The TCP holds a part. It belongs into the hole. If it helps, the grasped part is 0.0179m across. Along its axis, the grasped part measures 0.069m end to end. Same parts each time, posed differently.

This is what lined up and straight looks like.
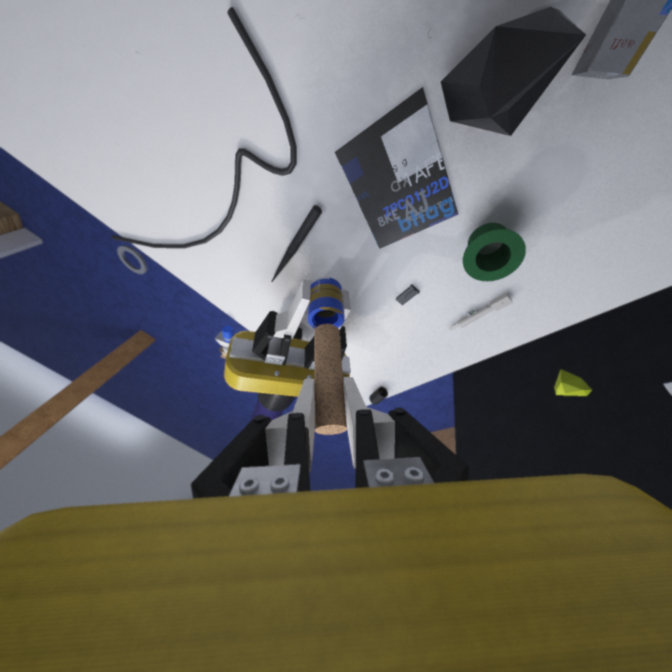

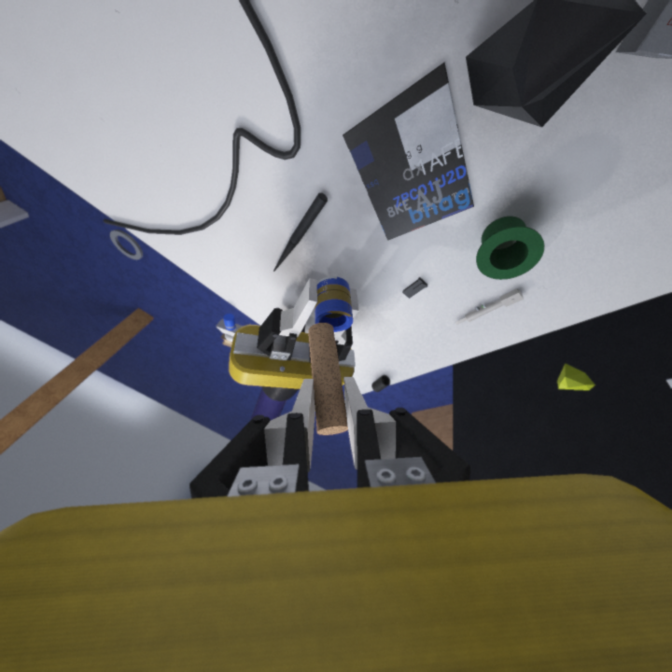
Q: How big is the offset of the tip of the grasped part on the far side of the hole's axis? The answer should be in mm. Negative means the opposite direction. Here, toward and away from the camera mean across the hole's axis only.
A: -0.3
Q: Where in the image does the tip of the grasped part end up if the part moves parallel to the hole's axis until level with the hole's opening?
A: (320, 322)
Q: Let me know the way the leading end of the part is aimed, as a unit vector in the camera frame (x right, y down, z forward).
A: [-0.13, -0.83, 0.54]
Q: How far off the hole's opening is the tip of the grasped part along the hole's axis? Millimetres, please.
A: 6.6 mm

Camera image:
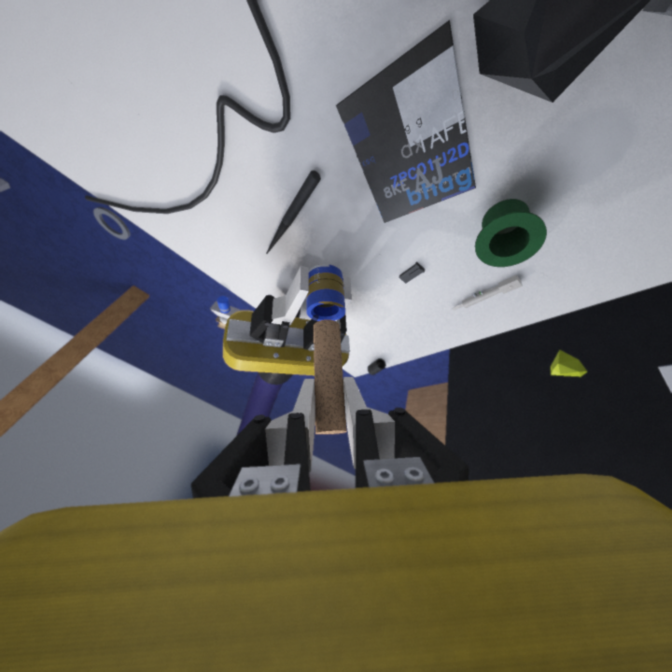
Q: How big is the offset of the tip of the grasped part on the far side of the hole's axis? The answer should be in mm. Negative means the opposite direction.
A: -0.1
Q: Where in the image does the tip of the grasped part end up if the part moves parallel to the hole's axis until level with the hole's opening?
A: (326, 312)
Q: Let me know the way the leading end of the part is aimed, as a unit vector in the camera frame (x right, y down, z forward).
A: [-0.05, -0.90, 0.44]
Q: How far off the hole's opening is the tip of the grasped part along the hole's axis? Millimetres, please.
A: 11.1 mm

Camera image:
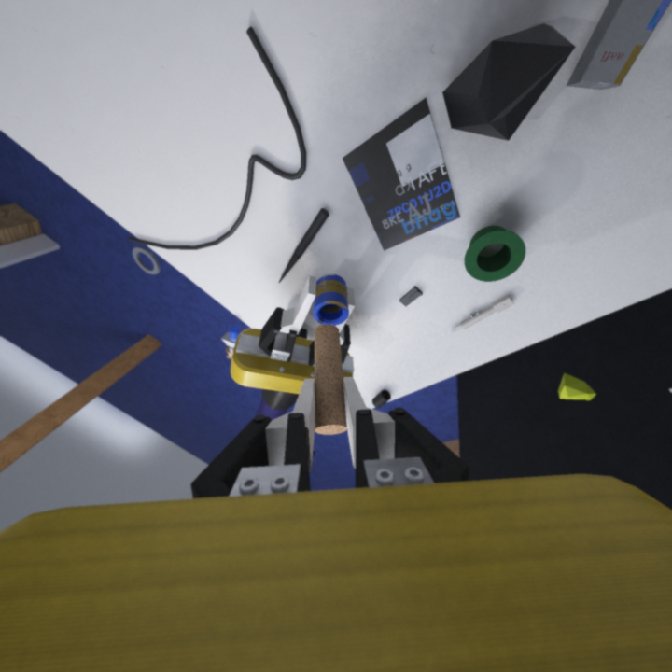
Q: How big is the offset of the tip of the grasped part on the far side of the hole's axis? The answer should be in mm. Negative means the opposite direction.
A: -1.8
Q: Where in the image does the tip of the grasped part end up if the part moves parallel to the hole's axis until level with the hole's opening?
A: (326, 312)
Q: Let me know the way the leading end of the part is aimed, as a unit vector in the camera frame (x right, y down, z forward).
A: [-0.05, -0.80, 0.59]
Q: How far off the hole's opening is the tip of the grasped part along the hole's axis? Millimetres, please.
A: 19.1 mm

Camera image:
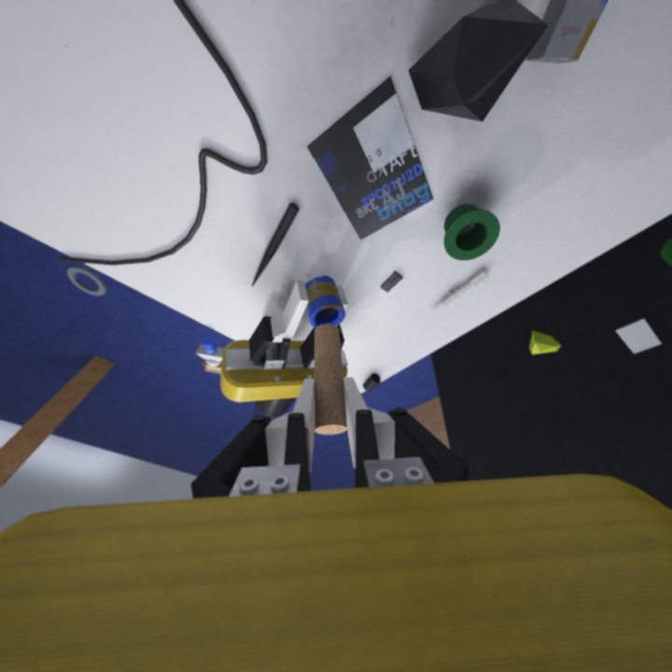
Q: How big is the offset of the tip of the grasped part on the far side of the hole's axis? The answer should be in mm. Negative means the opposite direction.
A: -0.6
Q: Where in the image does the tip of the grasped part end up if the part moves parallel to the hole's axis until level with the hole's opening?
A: (323, 318)
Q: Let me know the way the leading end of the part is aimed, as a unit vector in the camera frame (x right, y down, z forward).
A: [-0.05, -0.80, 0.59]
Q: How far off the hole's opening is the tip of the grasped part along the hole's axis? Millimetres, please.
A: 12.4 mm

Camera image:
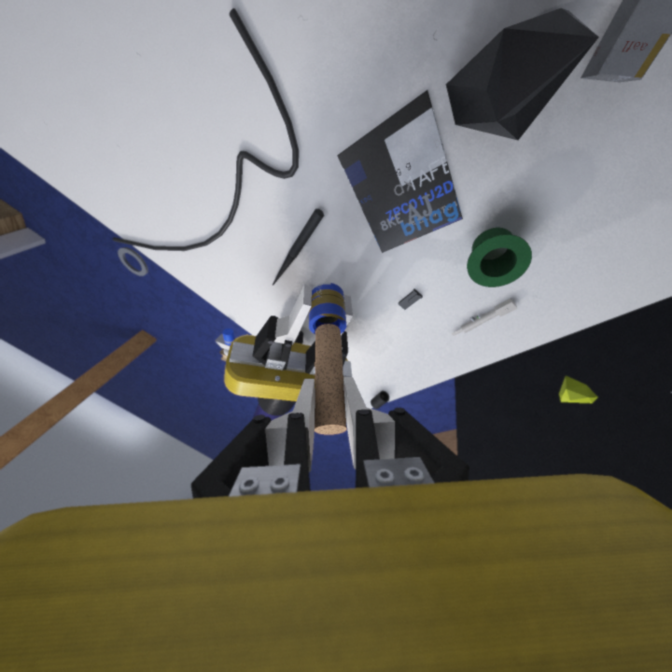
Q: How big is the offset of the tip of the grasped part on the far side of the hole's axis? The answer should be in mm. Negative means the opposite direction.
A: 0.0
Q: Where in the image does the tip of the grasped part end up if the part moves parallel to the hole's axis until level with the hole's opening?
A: (327, 326)
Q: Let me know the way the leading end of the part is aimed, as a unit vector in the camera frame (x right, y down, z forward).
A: [-0.04, -0.80, 0.60]
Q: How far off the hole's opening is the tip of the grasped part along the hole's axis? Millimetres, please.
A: 5.3 mm

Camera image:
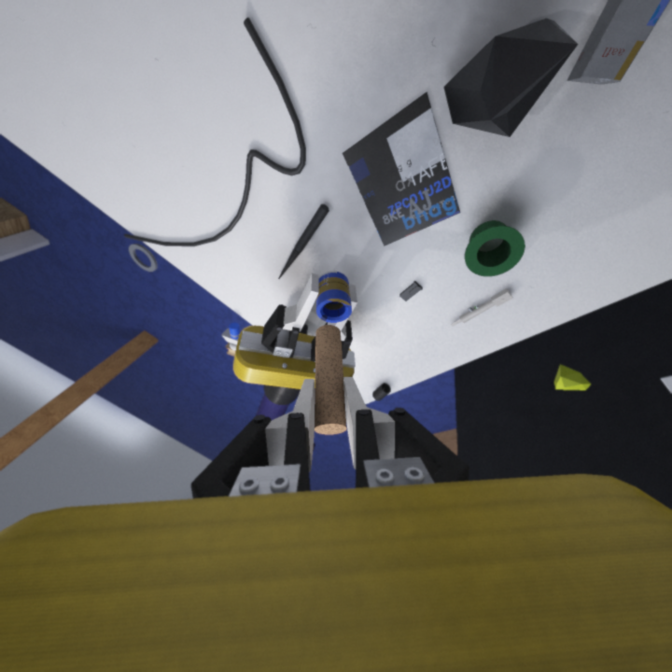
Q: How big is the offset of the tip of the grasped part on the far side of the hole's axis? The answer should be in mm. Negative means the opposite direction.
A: -1.6
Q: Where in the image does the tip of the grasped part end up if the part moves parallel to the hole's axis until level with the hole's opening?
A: (327, 310)
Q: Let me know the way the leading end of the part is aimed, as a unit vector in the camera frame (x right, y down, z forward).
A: [-0.04, -0.79, 0.62]
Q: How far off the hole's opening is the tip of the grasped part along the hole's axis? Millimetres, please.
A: 22.1 mm

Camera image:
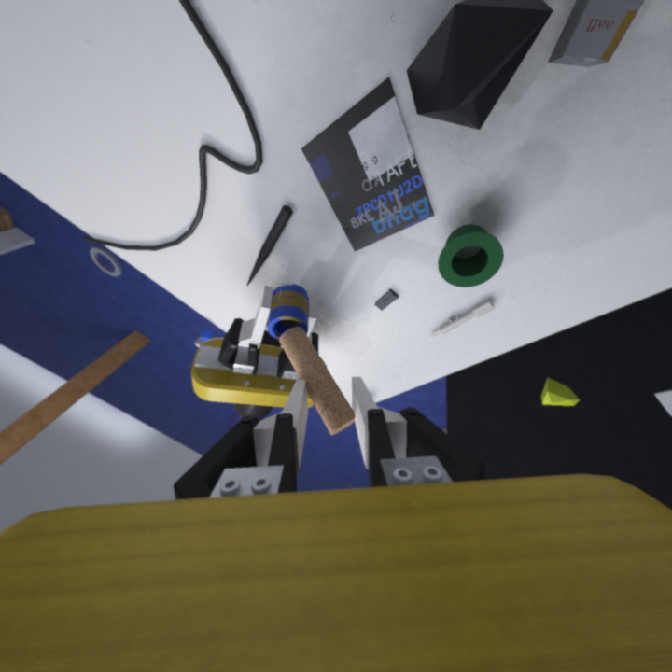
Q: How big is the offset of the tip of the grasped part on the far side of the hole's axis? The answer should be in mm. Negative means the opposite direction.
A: 0.3
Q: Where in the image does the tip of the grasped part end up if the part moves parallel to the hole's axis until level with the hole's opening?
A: (291, 330)
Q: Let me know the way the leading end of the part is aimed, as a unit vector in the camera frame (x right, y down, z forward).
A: [-0.51, -0.76, 0.41]
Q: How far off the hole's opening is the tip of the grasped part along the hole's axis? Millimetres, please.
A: 4.4 mm
